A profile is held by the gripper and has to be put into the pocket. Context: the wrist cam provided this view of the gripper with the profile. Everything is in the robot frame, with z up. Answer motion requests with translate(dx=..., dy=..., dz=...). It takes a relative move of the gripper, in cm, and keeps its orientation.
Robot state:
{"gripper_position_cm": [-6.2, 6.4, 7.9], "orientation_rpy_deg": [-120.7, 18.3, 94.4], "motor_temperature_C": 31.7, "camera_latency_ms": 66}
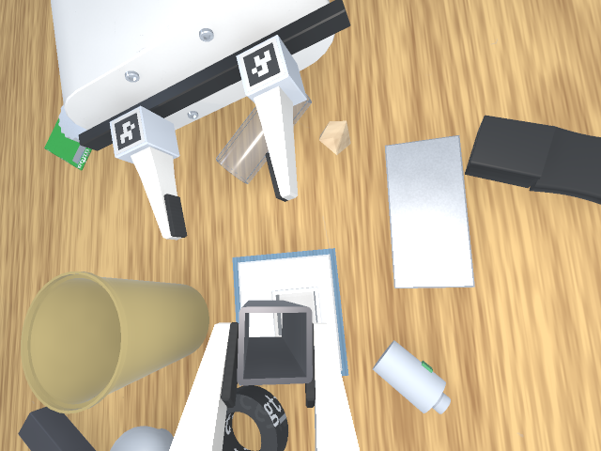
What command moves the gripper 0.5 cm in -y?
translate(dx=0.0, dy=-0.5, dz=0.0)
